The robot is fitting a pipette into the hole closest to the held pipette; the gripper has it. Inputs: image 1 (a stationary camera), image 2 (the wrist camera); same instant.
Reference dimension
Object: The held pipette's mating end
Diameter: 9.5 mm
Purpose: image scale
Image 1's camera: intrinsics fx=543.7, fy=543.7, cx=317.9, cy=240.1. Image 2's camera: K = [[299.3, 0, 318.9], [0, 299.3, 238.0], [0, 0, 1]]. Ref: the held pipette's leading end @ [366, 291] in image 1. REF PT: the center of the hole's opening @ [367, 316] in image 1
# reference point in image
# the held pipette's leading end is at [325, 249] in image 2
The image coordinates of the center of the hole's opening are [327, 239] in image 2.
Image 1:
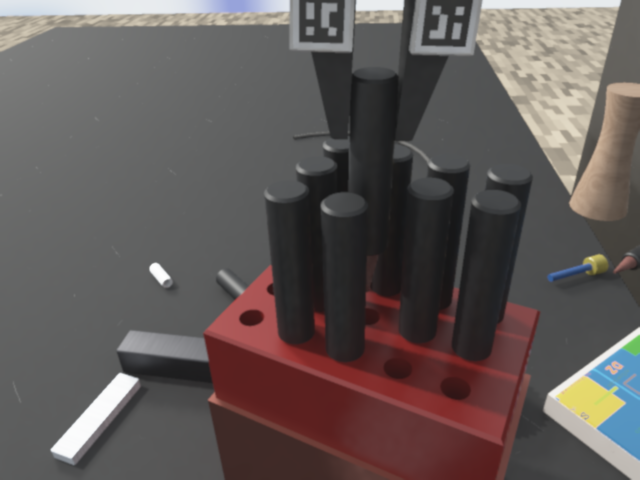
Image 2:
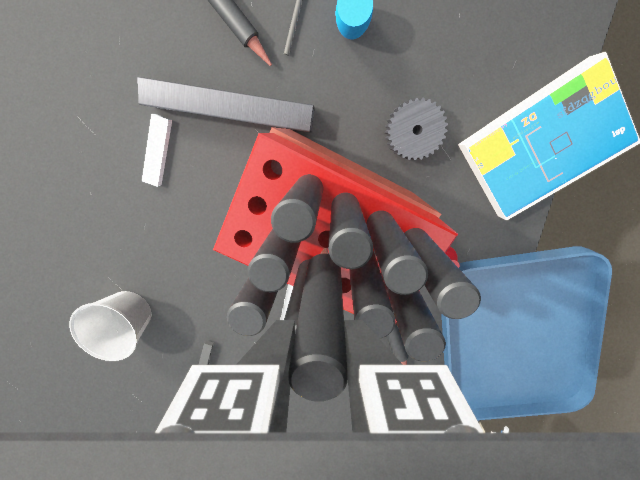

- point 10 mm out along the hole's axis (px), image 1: [367, 296]
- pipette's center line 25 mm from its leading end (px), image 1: [368, 237]
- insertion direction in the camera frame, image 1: [0.03, 0.84, 0.55]
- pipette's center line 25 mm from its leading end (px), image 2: [323, 271]
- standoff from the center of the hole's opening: 13.5 mm
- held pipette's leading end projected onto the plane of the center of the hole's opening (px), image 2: [325, 240]
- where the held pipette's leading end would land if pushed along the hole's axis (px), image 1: [365, 317]
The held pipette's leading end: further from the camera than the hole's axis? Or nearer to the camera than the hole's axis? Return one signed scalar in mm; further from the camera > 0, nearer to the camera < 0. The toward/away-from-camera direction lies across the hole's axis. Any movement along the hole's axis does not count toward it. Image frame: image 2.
+0.8
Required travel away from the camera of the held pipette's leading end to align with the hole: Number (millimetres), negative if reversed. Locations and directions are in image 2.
-0.8
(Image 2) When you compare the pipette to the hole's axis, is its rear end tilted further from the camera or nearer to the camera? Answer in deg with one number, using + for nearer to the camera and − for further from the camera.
-1
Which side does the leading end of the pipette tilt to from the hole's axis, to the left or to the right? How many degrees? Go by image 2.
1 degree left
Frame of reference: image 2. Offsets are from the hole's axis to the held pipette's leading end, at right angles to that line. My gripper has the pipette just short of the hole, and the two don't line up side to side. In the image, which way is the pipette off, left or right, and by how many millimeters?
Left, 0.7 mm
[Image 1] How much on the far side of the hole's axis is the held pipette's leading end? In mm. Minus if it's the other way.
-0.8
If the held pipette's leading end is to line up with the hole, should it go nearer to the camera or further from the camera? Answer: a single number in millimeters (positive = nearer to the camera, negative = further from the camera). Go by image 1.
-0.8
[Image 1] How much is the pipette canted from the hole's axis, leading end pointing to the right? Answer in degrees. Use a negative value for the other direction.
-1
